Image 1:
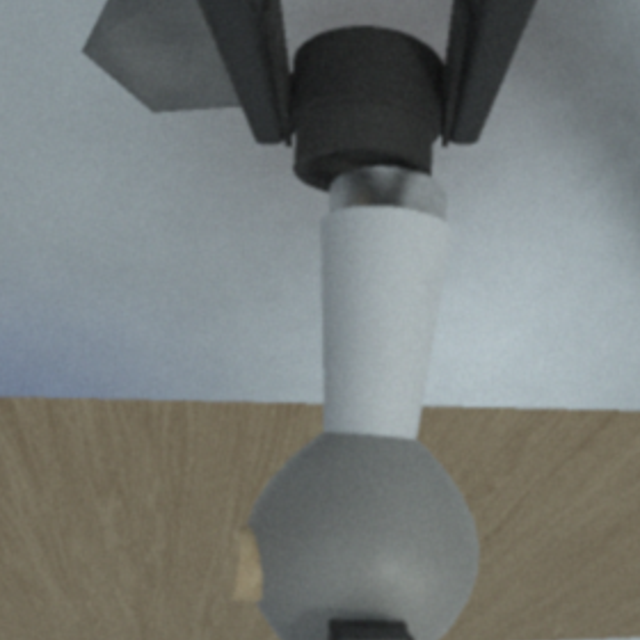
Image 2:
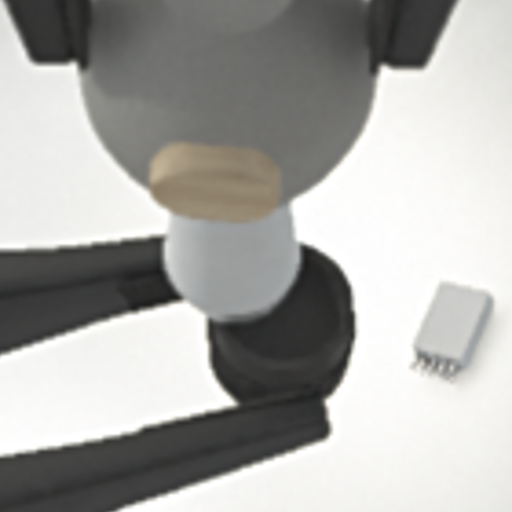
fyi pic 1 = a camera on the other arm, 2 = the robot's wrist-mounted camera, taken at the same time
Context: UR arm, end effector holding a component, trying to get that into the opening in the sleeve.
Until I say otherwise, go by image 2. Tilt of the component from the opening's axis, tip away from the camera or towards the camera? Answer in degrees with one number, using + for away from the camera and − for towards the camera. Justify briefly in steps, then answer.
Tip at (232, 270)
50 mm back along its center line: (230, 135)
If it were straight, that would be at (235, 128)
The difference has a component of 7.6 px towards the camera
At about 5.55 px/mm, that's 7.6 / 5.55 = 1.4 mm
Its back end leans asin(1.4 / 50) = 2° that way, so its tip points away from the camera
Answer: +2
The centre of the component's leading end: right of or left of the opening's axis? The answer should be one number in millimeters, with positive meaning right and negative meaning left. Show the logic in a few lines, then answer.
Tip at (232, 270), opening at (284, 302)
Gap along the axis ≈ 6.0 mm
Pushed straight in, it lands at (232, 283)
Its miss has a component of 53.2 px left
Scale that way ≈ 5.05 px/mm
Offset = 53.2 / 5.05 = 10.5 mm
Answer: -10.5
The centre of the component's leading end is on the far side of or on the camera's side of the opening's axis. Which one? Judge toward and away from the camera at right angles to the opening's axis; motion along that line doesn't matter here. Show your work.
Image 2: tip at (232, 270), opening at (284, 302)
Image 1: tip at (389, 189), opening at (362, 175)
Let g be the gap along the axis, d the offset away from image 2's camera, and s the offset to the right in image 2
s ≈ -10.5 mm
In image 2 it looks 5.2 mm out along the axis: 0.42 g + 0.91 d + 0.04 s = 5.2
In image 1 it looks 2.3 mm out along the axis: 0.94 g + 0.07 d + 0.34 s = 2.3
Solving: g = 6.0 mm, d = 3.4 mm
Answer: Far side
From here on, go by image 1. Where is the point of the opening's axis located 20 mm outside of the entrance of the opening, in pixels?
(356, 270)
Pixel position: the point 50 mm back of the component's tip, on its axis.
(369, 447)
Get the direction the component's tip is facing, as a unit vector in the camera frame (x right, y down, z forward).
[0.08, -0.99, 0.11]
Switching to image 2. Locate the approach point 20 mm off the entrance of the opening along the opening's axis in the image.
(289, 256)
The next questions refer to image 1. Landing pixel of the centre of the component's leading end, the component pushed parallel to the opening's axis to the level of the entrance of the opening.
(391, 159)
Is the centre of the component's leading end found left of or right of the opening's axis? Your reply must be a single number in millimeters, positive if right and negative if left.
+5.6
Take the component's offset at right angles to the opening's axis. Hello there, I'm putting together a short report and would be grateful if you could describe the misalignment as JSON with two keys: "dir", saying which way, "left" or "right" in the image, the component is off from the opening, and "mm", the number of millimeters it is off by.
{"dir": "right", "mm": 5.6}
